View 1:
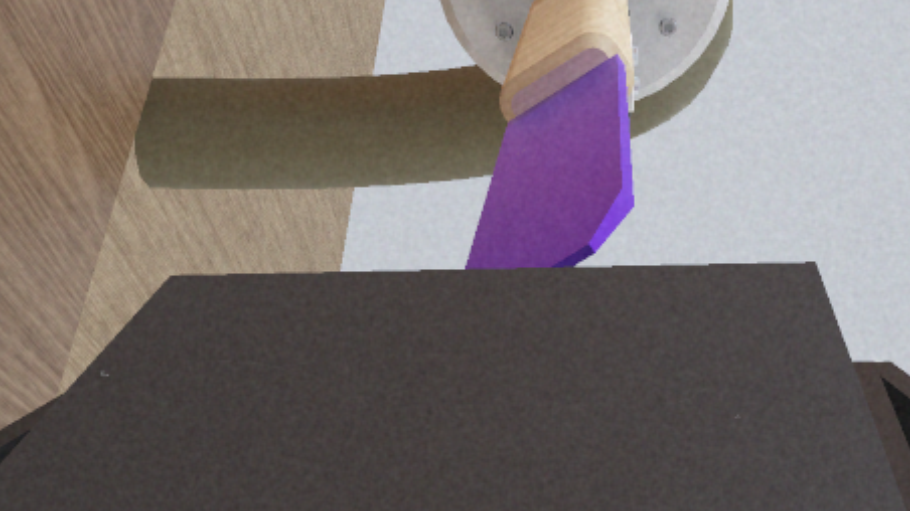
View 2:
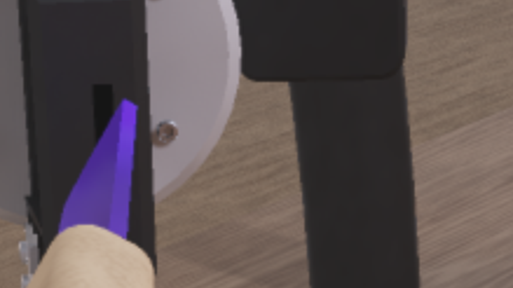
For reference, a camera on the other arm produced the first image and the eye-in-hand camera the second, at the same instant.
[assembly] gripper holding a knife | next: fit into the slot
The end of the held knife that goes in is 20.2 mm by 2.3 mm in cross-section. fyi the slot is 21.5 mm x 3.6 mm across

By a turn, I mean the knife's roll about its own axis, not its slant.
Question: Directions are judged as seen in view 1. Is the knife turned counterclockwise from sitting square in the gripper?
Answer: Yes

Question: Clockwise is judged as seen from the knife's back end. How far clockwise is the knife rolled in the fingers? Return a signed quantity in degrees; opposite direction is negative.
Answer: 31

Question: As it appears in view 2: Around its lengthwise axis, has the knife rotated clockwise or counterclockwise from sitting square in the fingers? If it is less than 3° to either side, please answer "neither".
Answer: Clockwise
